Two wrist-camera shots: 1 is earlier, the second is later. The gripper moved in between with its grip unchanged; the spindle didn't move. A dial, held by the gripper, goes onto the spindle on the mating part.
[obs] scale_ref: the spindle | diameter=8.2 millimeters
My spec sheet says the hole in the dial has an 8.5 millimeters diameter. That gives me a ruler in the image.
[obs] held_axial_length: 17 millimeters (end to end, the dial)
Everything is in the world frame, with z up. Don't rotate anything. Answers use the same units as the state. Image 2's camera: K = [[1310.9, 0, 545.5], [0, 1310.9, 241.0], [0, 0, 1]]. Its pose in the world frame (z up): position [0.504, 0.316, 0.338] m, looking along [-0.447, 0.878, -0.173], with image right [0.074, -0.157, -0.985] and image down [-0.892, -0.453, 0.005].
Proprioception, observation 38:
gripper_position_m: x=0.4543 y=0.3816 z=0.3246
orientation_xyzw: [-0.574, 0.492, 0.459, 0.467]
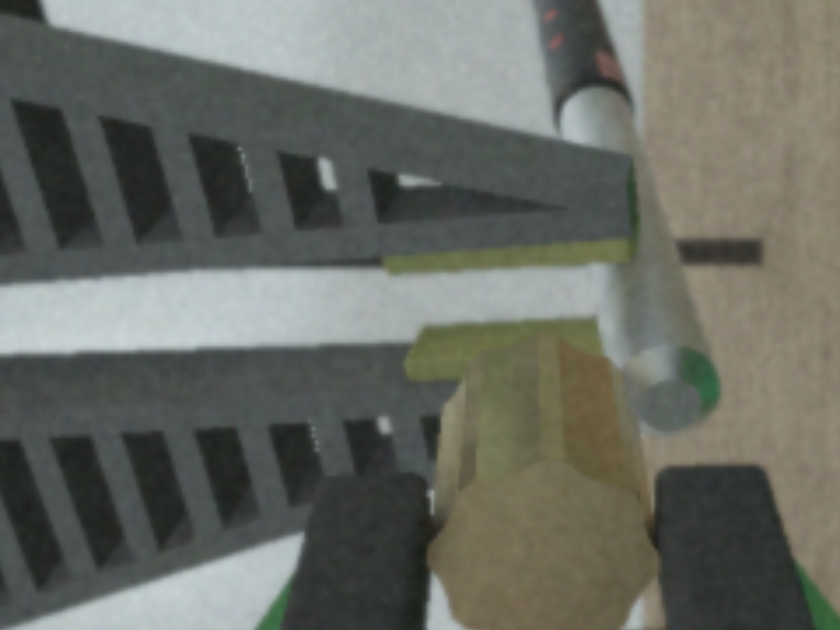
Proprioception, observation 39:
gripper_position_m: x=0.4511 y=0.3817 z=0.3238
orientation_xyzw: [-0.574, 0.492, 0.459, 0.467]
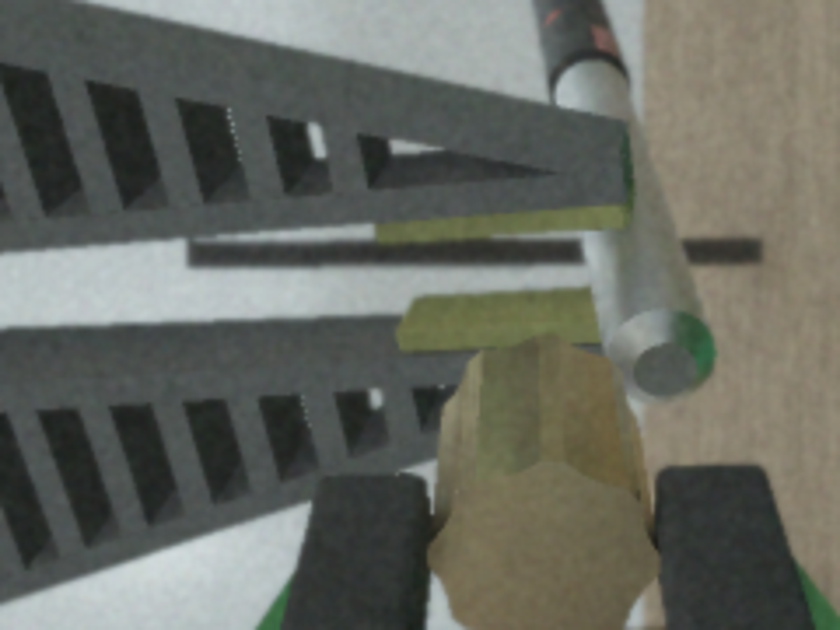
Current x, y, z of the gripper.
x=0.4511 y=0.3817 z=0.3238
